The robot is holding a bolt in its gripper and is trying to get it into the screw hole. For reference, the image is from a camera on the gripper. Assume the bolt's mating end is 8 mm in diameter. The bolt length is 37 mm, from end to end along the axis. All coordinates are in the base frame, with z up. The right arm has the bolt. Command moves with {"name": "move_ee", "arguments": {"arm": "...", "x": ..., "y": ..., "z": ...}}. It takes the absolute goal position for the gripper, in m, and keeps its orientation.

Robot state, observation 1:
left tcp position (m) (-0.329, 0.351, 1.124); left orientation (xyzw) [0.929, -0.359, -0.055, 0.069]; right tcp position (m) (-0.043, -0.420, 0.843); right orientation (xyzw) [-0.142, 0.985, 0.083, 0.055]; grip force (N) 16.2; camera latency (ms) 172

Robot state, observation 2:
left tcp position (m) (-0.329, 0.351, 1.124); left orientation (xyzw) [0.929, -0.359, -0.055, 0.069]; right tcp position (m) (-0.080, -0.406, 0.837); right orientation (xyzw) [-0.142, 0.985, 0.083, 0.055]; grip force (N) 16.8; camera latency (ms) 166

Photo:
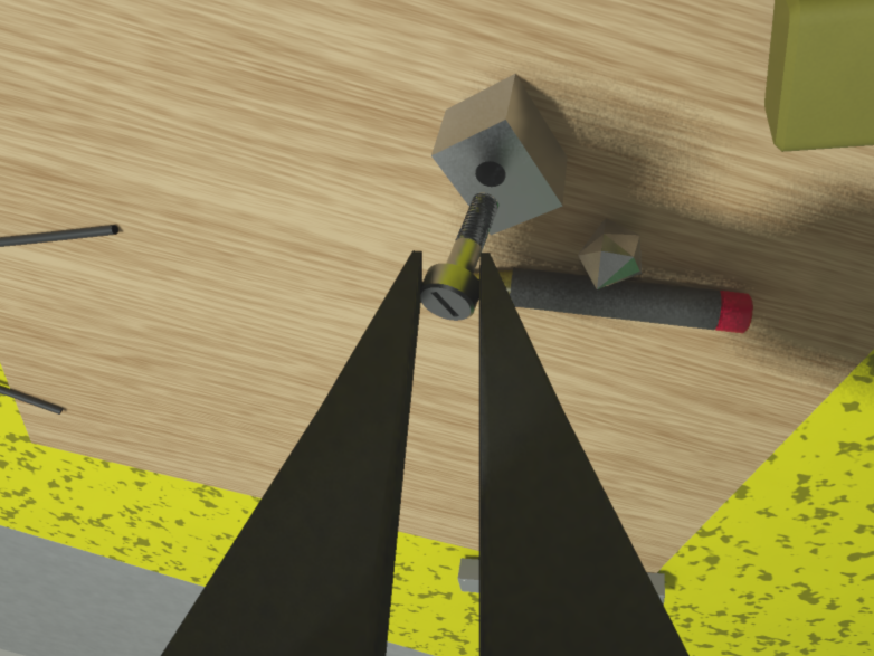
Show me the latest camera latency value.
166 ms
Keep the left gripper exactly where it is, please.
{"name": "move_ee", "arguments": {"arm": "left", "x": -0.329, "y": 0.351, "z": 1.124}}
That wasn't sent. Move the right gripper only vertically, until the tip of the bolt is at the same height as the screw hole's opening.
{"name": "move_ee", "arguments": {"arm": "right", "x": -0.080, "y": -0.406, "z": 0.828}}
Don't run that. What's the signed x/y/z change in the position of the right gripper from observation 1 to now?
(-0.037, 0.014, -0.006)
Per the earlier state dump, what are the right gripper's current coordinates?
(-0.080, -0.406, 0.837)
